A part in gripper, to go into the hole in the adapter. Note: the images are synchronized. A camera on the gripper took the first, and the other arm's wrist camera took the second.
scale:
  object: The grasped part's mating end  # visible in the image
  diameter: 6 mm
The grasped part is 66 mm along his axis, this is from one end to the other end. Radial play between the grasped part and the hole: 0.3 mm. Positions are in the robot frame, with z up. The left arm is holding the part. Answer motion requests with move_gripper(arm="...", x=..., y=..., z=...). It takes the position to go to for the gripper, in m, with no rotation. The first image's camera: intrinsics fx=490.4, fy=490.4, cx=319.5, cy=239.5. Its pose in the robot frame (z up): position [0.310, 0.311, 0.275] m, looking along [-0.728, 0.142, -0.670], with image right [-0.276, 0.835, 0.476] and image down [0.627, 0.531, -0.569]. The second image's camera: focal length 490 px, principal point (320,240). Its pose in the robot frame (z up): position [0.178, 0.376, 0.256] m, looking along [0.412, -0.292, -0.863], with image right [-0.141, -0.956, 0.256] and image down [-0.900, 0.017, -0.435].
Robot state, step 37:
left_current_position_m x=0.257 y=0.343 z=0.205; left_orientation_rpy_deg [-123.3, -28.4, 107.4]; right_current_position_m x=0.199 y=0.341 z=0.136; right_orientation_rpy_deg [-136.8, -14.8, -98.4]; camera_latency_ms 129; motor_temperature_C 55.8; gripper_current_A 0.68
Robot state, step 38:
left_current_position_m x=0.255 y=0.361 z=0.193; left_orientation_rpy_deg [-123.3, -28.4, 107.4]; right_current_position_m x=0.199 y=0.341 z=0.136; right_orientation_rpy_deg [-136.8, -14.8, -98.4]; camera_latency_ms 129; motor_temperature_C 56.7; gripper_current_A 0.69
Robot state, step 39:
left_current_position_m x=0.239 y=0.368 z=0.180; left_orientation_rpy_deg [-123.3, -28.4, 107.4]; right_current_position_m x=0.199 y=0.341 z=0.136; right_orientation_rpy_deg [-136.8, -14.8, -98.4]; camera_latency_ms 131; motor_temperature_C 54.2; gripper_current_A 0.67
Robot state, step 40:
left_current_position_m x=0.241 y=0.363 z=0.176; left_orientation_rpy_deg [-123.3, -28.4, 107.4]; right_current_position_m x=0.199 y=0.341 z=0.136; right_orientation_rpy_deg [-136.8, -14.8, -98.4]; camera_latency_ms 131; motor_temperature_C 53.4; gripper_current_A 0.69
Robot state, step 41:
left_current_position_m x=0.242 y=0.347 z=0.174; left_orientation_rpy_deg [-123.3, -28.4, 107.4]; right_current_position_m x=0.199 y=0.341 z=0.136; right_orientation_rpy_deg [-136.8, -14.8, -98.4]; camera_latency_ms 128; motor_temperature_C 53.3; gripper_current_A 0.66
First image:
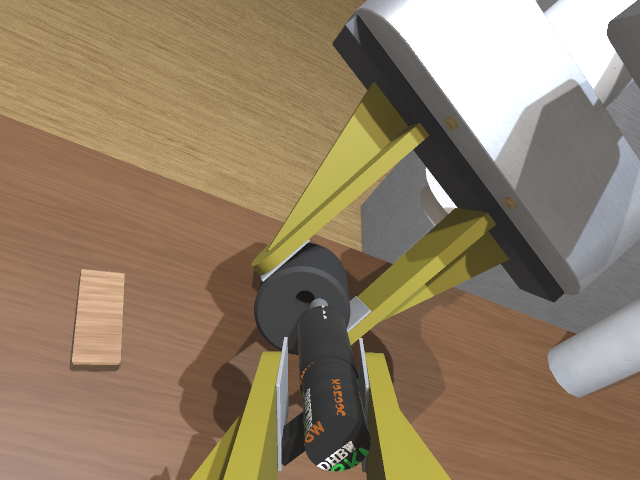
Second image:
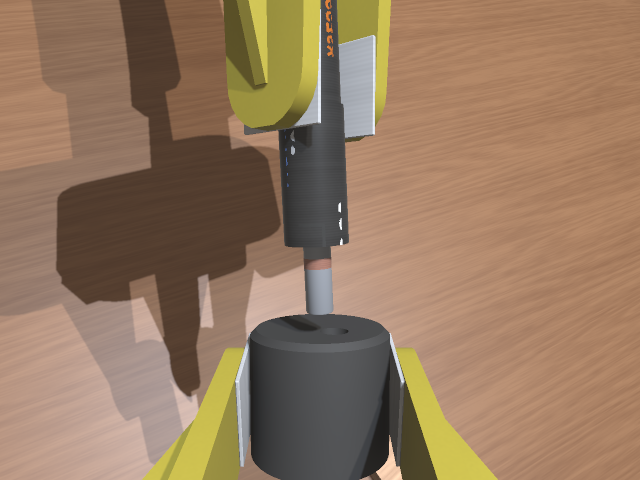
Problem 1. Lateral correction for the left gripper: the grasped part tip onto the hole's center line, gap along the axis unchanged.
move_gripper(arm="left", x=0.243, y=0.343, z=0.172)
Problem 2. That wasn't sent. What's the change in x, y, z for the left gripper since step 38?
x=-0.013 y=-0.014 z=-0.019
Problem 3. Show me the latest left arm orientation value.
[-123.3, -28.4, 107.4]
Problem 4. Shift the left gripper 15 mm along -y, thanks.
move_gripper(arm="left", x=0.242, y=0.332, z=0.174)
